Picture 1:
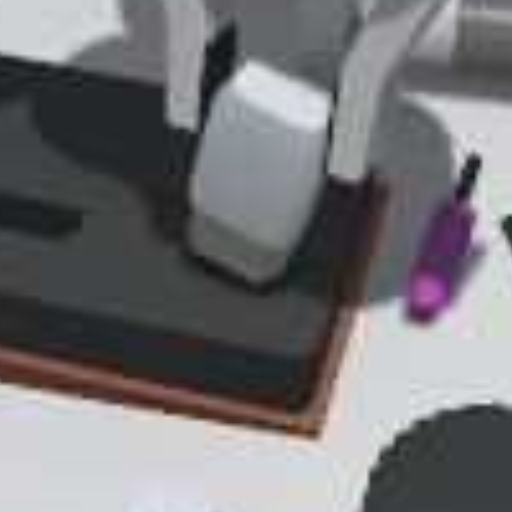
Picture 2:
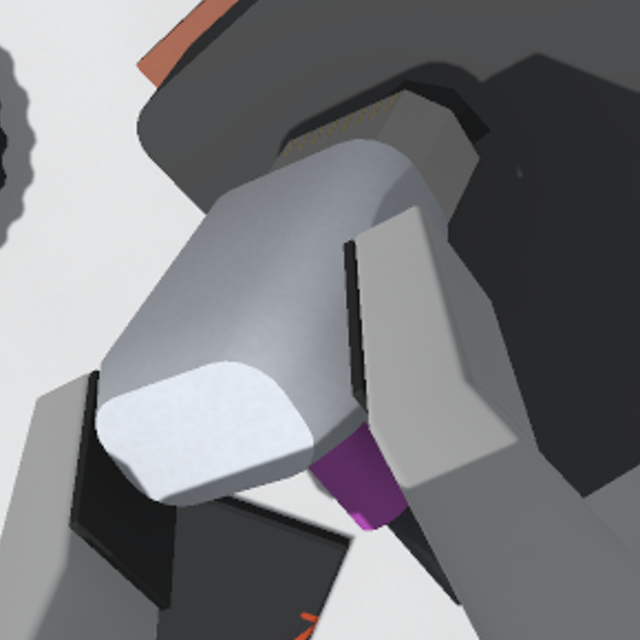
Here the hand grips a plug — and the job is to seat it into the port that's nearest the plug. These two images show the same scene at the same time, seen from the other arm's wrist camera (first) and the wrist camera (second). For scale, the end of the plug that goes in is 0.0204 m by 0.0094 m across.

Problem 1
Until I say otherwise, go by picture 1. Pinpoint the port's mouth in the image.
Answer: [241, 261]

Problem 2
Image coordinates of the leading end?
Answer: [233, 251]

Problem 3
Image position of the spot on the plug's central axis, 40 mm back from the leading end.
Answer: [278, 116]

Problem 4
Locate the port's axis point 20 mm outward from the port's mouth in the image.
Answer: [243, 192]

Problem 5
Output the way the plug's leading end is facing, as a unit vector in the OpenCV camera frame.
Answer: [-0.24, 0.61, 0.76]

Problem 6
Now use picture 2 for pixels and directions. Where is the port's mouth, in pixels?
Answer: [384, 156]

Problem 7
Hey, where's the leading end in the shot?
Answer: [370, 153]

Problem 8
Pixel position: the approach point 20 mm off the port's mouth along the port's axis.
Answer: [356, 239]

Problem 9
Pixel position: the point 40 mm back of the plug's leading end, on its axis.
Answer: [228, 392]

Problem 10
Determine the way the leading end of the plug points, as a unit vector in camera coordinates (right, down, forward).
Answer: [0.34, -0.57, 0.74]

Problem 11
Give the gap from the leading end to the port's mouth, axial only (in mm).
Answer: 5.4 mm

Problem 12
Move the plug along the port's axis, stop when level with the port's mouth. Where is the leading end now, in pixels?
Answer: [377, 133]

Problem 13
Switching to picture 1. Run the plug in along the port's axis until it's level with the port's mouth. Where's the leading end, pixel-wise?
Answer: [233, 269]

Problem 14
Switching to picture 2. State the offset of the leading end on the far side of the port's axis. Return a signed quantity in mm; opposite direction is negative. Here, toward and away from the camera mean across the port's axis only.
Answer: -2.2

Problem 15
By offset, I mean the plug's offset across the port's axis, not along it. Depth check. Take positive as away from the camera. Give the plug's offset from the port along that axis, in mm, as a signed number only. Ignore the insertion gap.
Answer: -2.2

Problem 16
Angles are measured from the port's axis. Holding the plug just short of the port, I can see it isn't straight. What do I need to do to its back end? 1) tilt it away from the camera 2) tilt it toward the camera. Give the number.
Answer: 2

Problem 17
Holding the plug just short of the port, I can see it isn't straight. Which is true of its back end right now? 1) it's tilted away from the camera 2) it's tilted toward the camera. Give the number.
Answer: 1

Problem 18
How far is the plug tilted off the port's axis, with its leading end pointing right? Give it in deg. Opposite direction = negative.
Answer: +6.1

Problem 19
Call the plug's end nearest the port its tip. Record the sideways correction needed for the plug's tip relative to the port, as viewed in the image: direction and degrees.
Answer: Left, 6.1°

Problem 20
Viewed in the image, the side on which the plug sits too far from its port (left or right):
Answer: Left

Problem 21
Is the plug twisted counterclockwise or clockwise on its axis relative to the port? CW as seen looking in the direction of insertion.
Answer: clockwise

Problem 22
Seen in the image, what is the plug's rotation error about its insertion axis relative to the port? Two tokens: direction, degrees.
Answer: clockwise 12.1

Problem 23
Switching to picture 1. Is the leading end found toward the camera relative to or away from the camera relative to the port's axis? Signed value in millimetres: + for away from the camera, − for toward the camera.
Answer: -2.0

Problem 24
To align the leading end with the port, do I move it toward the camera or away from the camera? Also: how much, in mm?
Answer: away, 2.0 mm

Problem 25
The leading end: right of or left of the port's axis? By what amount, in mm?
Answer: left, 1.7 mm

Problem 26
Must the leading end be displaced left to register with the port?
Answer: no

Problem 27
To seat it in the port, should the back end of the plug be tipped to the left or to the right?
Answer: left

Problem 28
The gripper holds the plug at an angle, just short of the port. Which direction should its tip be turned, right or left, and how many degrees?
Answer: Right, 10.6 degrees
